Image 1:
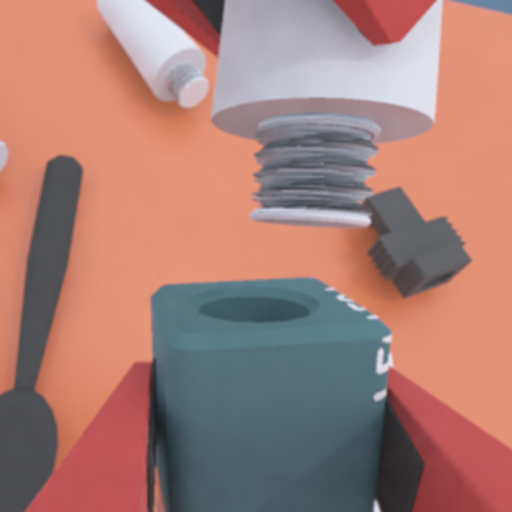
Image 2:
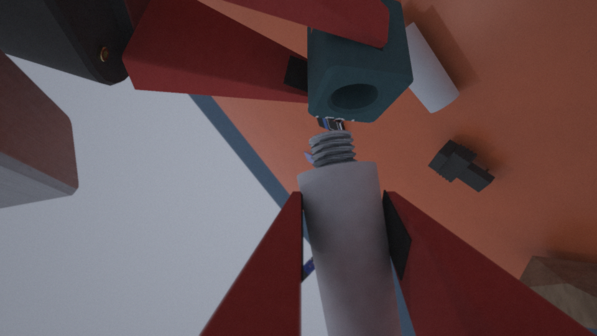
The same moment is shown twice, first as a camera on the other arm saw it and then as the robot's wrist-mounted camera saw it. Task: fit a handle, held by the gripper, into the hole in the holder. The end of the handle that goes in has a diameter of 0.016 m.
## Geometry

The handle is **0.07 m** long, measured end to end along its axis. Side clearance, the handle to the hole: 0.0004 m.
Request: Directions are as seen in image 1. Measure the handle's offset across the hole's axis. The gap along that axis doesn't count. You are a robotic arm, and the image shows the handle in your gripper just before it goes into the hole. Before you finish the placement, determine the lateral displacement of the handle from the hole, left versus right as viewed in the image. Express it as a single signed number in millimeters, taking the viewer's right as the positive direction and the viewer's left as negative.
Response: +7.1 mm
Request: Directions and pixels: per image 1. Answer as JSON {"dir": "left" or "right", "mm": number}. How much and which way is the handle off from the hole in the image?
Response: {"dir": "right", "mm": 7.1}
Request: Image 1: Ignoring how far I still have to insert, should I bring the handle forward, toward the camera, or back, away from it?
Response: I should bring it back.
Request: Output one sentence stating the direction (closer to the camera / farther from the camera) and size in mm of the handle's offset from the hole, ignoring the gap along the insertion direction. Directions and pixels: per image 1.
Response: The handle is 6.2 mm closer to the camera.
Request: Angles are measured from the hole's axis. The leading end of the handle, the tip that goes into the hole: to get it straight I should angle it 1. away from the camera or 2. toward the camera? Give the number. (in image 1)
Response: 1
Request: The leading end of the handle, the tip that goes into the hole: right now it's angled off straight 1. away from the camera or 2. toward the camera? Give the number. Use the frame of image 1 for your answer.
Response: 2
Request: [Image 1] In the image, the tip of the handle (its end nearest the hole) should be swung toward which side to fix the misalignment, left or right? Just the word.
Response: right
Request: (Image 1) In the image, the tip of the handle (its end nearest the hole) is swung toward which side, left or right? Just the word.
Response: left
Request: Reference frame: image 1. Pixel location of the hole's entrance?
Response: [253, 302]
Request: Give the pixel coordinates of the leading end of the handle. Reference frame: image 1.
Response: [308, 223]
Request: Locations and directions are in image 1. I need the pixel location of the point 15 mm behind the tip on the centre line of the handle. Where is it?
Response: [319, 105]
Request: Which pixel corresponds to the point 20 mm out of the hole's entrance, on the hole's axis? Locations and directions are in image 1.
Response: [256, 165]
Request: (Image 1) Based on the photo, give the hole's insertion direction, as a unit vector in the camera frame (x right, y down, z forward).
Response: [0.02, 0.95, 0.30]
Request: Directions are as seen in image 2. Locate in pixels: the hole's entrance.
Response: [354, 100]
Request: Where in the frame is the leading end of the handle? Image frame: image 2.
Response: [330, 136]
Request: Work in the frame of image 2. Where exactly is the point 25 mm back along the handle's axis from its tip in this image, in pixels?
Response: [342, 207]
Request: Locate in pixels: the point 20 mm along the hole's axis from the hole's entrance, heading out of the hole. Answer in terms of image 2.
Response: [358, 152]
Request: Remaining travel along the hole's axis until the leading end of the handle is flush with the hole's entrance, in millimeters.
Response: 12.8 mm
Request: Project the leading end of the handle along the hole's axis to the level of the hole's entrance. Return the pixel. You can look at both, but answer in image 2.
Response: [328, 105]
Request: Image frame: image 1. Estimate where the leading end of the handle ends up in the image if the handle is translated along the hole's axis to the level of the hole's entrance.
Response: [303, 316]
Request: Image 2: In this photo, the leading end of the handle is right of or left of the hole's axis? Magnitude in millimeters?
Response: Left, 9.3 mm
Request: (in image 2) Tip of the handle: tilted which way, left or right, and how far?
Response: 7° to the left
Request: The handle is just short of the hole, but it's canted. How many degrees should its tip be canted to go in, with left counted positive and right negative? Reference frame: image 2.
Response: -7°
